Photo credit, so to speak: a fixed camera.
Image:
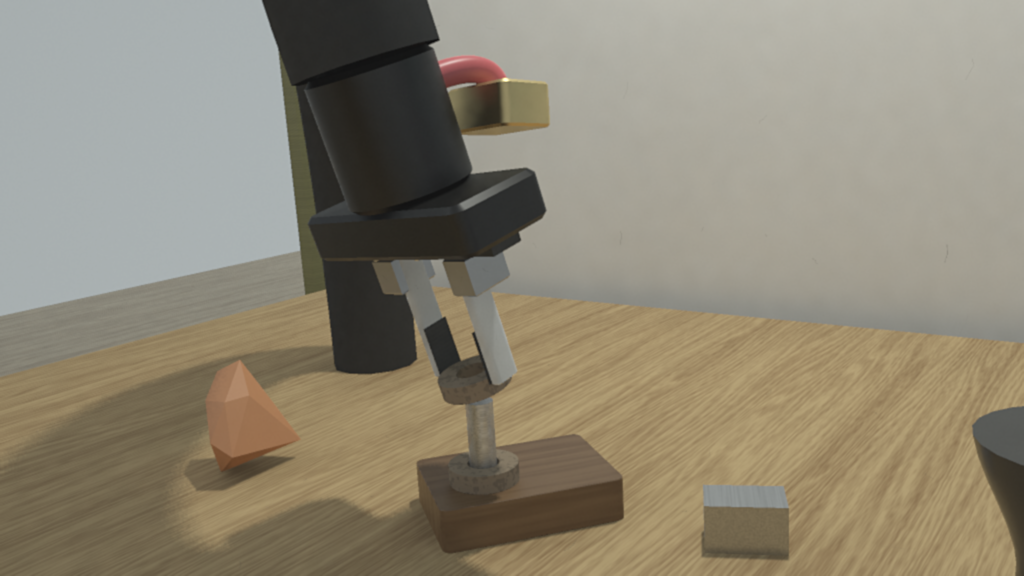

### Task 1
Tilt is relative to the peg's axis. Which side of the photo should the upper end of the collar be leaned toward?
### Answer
The right.
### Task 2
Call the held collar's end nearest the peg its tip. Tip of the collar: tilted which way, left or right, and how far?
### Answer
14° to the right
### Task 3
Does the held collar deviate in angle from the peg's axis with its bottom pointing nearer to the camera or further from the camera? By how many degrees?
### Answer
5 degrees further
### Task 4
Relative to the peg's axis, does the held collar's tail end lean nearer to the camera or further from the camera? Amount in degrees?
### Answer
5 degrees nearer
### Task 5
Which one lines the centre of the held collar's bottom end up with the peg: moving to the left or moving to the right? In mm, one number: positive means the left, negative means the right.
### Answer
-0.1
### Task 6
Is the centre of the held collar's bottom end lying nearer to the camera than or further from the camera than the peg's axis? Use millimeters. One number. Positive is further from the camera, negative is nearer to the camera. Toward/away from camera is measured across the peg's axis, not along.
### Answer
-1.4
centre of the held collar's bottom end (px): (477, 387)
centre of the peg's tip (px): (478, 400)
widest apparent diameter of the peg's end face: 28 px
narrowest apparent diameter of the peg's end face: 9 px
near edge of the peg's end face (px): (479, 405)
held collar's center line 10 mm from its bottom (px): (471, 370)
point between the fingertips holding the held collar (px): (475, 374)
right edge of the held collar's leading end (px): (512, 376)
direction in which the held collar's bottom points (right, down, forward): [0.29, 0.91, 0.29]
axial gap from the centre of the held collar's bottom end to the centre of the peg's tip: 8.1 mm
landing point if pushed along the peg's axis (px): (478, 401)
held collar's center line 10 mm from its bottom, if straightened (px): (476, 368)
